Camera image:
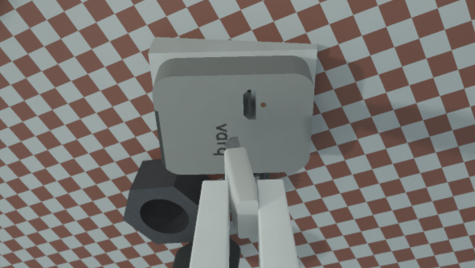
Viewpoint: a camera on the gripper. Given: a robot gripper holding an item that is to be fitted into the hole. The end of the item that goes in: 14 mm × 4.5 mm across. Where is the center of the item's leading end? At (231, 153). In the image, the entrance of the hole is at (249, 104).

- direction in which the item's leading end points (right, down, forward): [-0.16, -0.39, 0.90]
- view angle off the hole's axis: 36°
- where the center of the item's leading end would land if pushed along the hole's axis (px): (232, 118)
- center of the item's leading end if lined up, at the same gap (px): (251, 138)
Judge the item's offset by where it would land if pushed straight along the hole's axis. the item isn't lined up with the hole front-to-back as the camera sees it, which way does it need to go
forward, toward the camera
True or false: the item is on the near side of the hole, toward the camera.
False
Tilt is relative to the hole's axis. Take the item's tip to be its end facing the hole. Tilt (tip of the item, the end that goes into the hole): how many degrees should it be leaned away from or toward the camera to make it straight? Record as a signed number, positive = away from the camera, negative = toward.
-8°
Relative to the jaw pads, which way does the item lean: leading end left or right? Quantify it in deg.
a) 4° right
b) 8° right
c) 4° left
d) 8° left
d
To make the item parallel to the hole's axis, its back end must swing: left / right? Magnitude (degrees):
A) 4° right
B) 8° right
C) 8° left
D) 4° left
C
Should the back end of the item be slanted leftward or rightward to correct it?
It should be slanted leftward.
